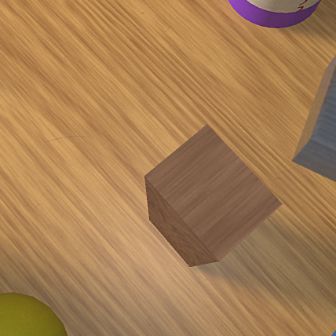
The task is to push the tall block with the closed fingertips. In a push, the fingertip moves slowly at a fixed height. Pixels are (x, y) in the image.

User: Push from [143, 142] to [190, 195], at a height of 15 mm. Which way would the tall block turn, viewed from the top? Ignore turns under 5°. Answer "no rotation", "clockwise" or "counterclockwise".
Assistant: clockwise
